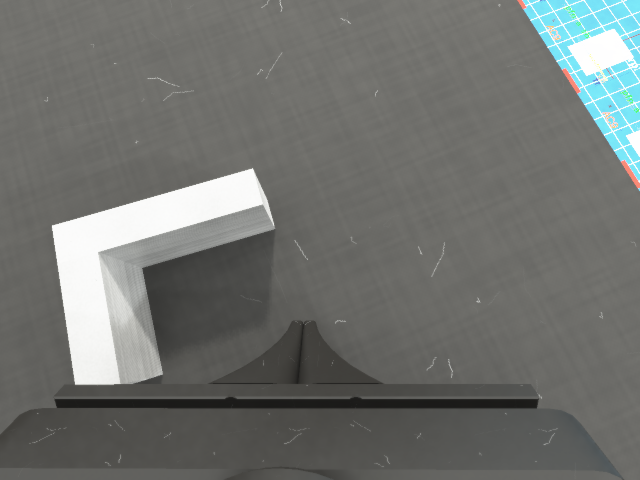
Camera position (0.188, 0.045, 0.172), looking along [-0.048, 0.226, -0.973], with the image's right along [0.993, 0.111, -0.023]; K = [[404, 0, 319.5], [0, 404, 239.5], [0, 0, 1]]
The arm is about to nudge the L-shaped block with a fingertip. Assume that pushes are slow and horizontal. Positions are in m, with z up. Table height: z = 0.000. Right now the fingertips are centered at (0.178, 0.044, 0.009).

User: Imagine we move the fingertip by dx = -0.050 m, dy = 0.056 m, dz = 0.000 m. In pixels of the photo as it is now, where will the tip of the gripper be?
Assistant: (204, 188)

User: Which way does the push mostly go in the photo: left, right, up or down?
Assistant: up

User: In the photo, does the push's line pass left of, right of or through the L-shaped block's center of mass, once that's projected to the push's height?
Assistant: Right of it

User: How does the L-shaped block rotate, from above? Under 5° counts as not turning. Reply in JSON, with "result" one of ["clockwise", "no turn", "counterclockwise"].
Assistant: {"result": "counterclockwise"}
